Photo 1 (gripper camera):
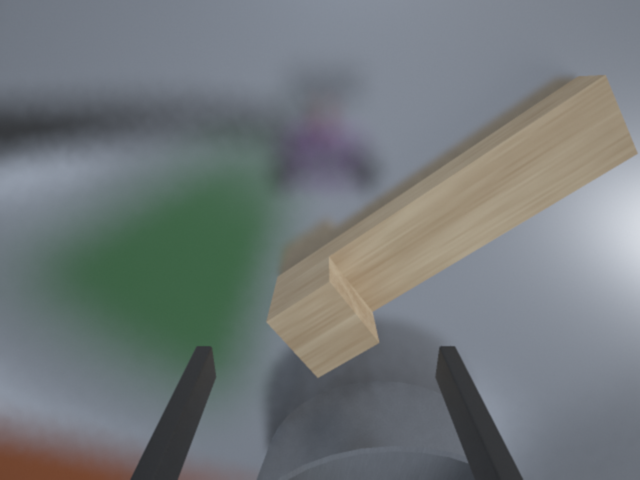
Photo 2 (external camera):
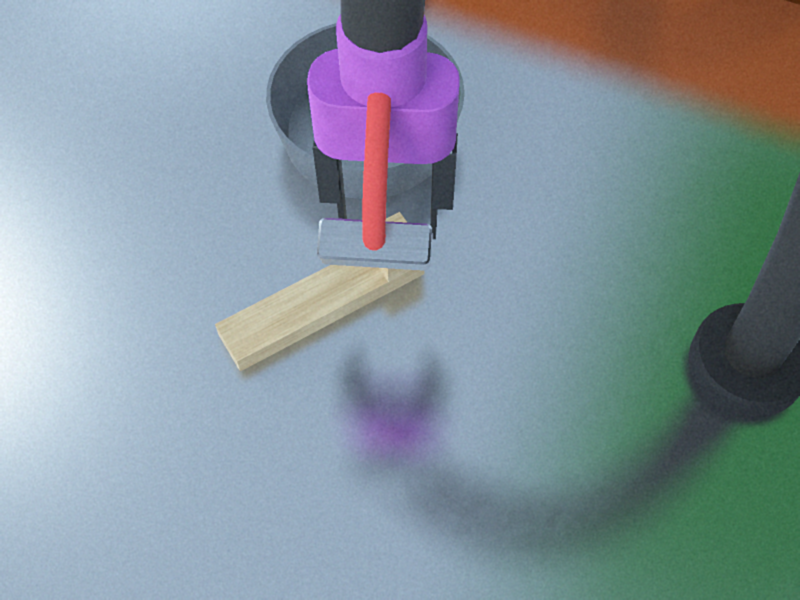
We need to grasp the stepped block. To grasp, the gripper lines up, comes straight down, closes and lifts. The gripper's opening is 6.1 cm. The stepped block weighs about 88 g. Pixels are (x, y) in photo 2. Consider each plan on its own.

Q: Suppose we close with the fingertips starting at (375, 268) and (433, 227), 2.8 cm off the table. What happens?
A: It's held firmly, and lifts cleanly.

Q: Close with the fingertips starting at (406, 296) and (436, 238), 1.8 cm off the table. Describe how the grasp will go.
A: It slips out as the fingers close.

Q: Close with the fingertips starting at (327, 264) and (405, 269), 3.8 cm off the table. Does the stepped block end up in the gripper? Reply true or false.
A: false

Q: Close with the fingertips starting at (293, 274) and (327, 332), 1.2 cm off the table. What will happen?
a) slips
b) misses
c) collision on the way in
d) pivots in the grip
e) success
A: e

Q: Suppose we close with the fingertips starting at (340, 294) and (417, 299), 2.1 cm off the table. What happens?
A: The fingers miss it, and close on air.

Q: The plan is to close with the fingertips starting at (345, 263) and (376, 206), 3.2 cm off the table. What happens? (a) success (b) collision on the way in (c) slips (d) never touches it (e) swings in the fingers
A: c

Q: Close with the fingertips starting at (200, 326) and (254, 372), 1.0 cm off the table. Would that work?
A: No

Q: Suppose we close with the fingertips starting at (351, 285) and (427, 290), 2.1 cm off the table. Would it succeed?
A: No.

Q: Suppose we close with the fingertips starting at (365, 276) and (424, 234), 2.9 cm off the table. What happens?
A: It's held firmly, and lifts cleanly.

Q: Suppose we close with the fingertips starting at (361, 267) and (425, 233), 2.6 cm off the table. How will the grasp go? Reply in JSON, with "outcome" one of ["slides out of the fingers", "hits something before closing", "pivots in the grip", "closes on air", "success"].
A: {"outcome": "success"}

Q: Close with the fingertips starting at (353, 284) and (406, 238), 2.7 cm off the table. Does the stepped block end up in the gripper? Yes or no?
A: No

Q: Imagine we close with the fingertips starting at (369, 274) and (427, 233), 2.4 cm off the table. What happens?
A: It's held firmly, and lifts cleanly.

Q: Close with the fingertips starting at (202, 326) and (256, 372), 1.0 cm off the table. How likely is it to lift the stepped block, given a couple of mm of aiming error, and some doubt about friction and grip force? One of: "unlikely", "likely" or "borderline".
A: borderline

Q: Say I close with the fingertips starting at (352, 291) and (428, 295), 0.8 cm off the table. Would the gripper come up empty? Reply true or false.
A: true
